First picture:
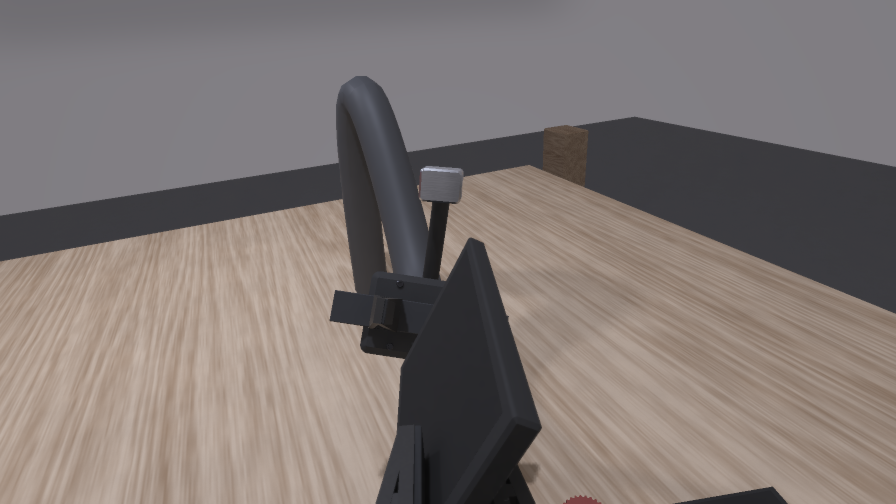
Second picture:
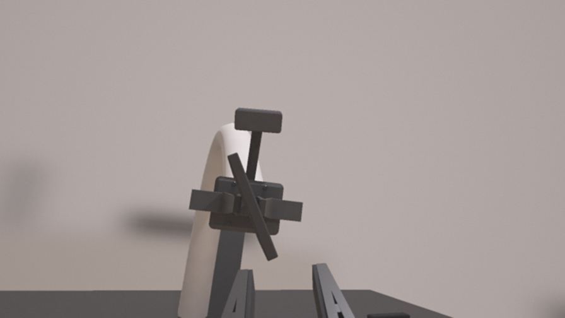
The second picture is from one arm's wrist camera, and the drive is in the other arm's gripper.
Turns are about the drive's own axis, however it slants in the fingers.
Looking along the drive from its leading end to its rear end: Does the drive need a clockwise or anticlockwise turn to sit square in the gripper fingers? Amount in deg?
Clockwise, 29°

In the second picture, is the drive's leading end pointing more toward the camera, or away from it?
Toward
